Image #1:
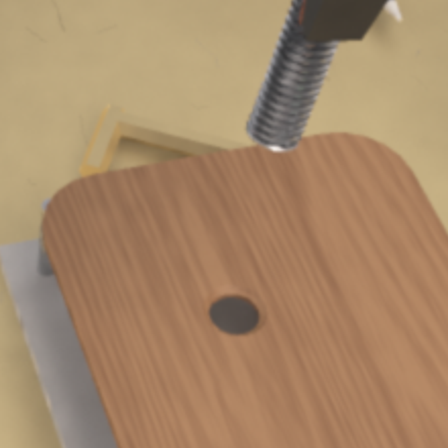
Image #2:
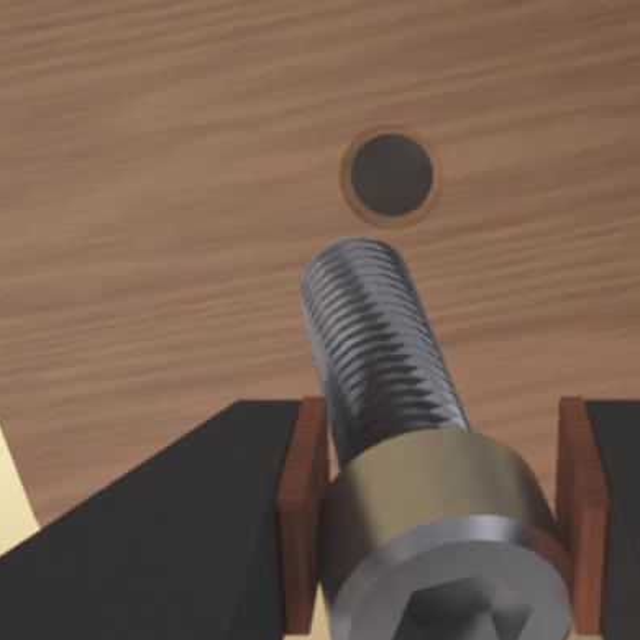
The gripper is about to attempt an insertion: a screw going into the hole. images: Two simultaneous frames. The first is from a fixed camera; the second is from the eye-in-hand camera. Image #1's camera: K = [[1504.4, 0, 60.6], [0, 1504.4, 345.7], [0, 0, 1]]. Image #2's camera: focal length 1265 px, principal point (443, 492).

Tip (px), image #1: (271, 136)
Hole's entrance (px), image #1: (235, 310)
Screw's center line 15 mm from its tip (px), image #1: (295, 75)
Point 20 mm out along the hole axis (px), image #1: (248, 258)
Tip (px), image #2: (354, 285)
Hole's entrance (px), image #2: (391, 178)
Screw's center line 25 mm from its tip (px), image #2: (394, 415)
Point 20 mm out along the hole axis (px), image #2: (386, 209)
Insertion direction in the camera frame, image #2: [0.00, -0.44, 0.90]
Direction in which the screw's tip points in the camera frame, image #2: [-0.20, -0.59, 0.78]
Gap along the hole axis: 62.1 mm
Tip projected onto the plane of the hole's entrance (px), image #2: (380, 163)
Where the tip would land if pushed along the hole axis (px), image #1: (227, 315)

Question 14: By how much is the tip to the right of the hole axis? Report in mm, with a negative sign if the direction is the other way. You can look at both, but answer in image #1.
-1.5

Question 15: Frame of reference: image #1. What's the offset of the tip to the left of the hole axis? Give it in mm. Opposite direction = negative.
1.5

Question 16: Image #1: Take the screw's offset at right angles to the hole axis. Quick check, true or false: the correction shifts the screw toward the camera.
False

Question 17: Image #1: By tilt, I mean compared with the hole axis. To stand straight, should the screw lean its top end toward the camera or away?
toward

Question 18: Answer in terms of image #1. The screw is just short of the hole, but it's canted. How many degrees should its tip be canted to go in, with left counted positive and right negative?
-6°

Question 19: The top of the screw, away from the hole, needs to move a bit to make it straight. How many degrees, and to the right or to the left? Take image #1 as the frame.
6° to the left

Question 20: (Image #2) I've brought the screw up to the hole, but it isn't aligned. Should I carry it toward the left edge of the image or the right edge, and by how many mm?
The right edge, 1.6 mm

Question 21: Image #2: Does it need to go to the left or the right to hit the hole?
right
